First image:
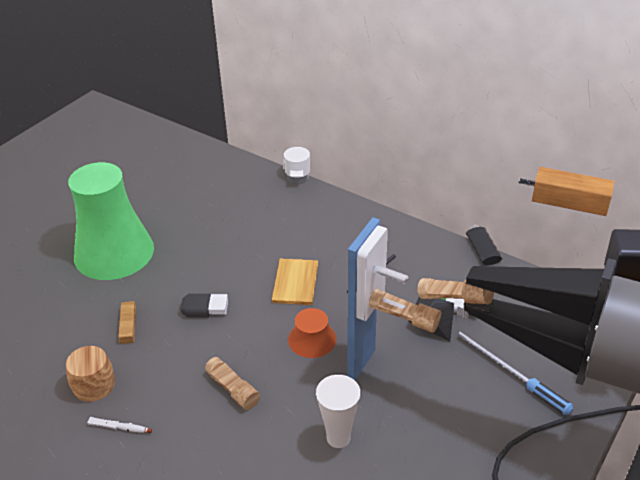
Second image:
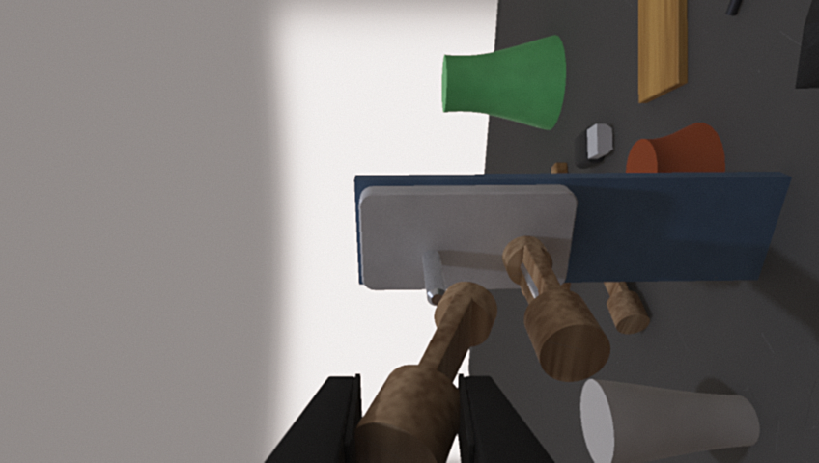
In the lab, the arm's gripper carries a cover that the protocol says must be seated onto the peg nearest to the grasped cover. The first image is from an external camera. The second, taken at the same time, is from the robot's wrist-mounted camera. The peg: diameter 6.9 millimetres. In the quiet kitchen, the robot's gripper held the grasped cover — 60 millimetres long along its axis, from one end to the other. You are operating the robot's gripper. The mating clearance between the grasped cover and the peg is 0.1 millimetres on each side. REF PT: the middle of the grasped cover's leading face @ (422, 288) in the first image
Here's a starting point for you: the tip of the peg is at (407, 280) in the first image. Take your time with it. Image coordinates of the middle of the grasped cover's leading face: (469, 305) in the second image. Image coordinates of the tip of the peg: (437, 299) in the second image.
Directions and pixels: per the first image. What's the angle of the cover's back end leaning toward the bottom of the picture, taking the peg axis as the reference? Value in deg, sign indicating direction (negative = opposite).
-15
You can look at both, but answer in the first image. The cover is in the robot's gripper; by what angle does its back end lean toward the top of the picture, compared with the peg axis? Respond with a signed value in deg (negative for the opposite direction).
15
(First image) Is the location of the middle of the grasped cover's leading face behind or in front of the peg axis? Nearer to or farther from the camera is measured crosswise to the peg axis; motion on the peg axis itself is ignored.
Behind
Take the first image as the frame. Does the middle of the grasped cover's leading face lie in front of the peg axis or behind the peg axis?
Behind
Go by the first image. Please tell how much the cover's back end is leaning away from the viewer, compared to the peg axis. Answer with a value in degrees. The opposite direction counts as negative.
-17
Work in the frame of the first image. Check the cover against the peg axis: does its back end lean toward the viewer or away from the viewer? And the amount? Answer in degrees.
17° toward
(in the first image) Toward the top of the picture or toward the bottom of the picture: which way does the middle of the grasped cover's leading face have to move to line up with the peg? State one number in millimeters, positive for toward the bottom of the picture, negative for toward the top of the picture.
-2.3
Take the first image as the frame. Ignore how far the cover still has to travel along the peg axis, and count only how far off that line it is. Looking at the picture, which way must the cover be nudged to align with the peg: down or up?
Up
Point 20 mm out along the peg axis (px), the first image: (429, 288)
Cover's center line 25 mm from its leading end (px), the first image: (449, 289)
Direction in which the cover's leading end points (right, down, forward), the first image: [-0.79, 0.00, 0.61]
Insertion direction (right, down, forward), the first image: [-0.87, -0.31, 0.38]
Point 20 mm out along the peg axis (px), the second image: (442, 336)
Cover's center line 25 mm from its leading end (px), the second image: (445, 355)
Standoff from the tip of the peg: 11.9 mm
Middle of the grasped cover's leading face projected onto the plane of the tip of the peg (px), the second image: (464, 285)
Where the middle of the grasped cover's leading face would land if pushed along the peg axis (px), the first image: (409, 283)
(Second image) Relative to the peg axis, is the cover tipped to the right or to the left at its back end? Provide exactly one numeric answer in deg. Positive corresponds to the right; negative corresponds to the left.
-22
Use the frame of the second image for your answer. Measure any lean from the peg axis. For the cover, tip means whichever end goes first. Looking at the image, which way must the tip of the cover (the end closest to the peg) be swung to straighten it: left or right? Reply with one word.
left
